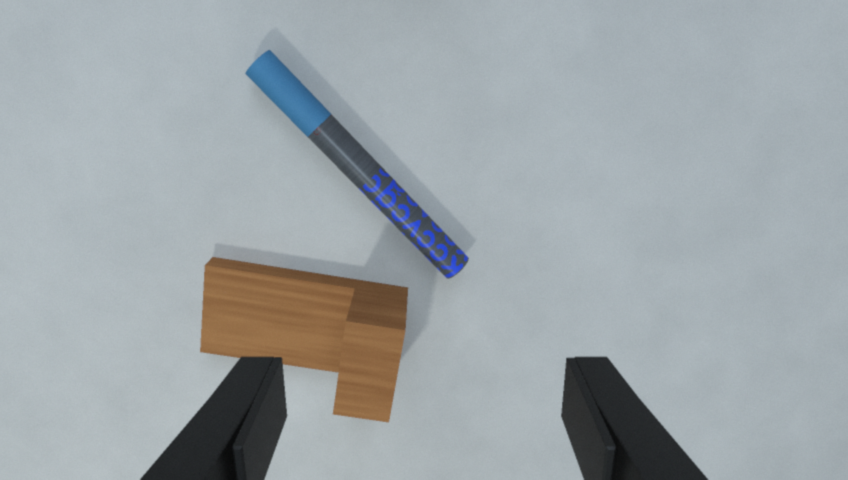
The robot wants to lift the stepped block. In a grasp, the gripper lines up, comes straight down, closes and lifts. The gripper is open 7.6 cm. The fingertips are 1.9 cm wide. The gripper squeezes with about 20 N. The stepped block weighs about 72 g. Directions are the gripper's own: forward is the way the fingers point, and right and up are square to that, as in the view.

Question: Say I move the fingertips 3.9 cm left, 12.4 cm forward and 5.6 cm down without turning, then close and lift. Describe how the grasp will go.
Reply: It's held firmly, and lifts cleanly.
